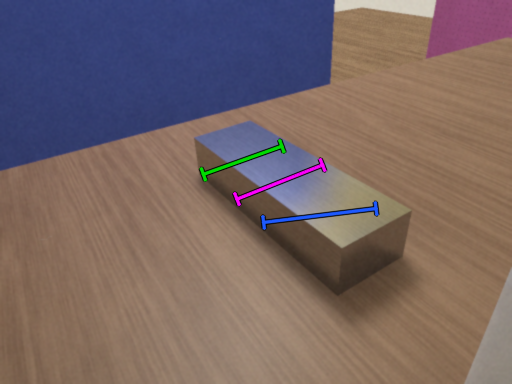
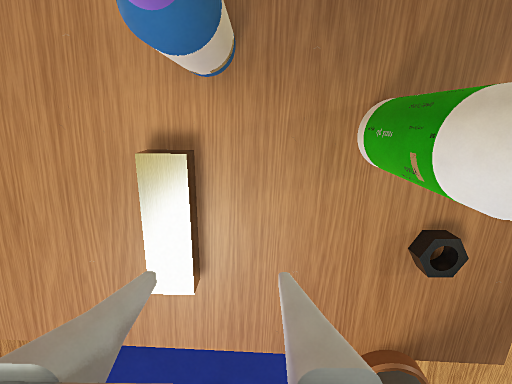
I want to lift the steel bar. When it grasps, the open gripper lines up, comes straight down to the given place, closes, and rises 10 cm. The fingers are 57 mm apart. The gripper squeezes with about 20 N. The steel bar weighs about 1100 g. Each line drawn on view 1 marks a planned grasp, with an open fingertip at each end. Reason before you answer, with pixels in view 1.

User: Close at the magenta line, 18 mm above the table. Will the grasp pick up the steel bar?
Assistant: Open fingertips: (236, 199) and (322, 165)
Way in: clear.
The fingers overlap it by 8 mm from their tips.
Width at the pads: 41 mm
Once gripped, the pads press on it head-on.
Weight: about 1100 g
Center of mass: (284, 188), 1 mm horizontally from the middle of where it's gripped
The pads can hold that.
Answer: Yes.
